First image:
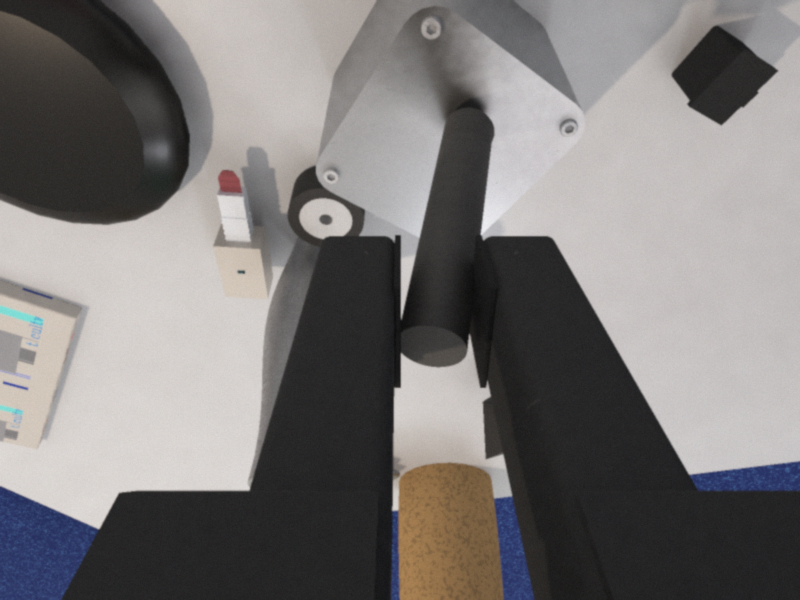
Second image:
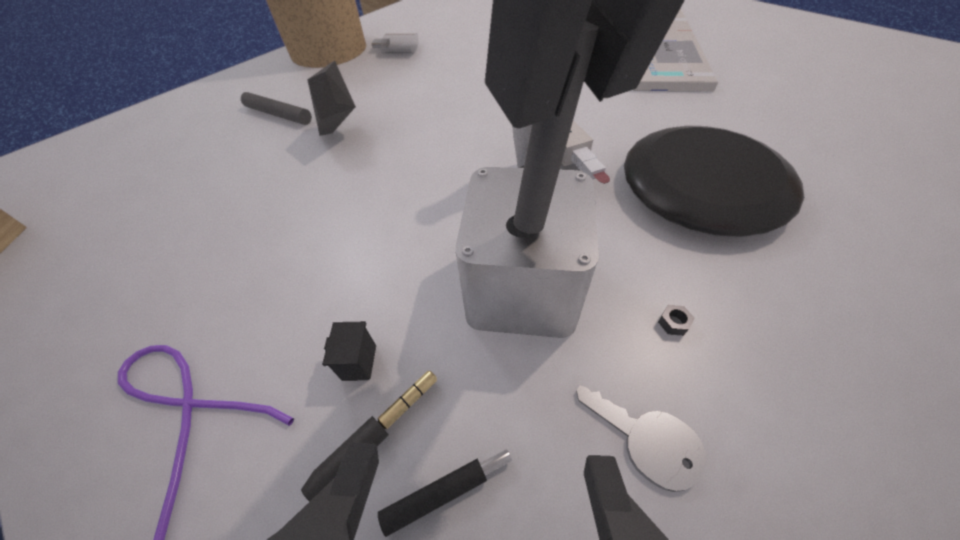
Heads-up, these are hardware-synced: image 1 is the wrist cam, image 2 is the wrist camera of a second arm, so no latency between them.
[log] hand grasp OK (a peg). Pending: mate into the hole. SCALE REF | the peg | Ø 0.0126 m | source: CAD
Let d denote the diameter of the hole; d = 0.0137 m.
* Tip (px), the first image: [468, 130]
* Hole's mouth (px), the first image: [468, 134]
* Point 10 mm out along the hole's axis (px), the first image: [472, 155]
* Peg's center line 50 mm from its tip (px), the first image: [444, 271]
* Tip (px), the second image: [528, 223]
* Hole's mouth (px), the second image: [522, 225]
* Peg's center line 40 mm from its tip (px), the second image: [551, 126]
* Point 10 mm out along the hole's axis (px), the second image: [523, 207]
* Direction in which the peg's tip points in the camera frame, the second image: [-0.09, 0.68, 0.73]
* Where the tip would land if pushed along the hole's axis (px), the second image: [528, 230]
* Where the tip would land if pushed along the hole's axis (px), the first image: [467, 122]
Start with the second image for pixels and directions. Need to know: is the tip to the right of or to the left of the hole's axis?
Right
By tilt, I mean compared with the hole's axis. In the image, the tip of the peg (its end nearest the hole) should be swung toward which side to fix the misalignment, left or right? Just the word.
right
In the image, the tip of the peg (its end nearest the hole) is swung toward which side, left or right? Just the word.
left
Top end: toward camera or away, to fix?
toward
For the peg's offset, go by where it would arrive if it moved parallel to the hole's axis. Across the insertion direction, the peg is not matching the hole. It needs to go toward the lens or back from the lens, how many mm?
Back from the lens, 2.5 mm.
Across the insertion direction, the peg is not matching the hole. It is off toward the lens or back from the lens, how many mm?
Toward the lens, 2.5 mm.
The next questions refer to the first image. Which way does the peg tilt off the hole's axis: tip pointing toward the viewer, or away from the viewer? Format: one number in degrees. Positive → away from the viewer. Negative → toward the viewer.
0.0
